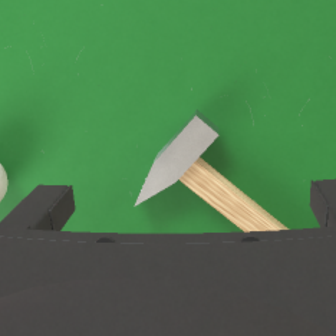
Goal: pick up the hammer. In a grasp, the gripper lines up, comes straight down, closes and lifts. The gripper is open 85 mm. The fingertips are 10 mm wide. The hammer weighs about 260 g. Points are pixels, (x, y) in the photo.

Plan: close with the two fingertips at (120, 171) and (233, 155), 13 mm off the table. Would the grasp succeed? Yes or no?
Yes
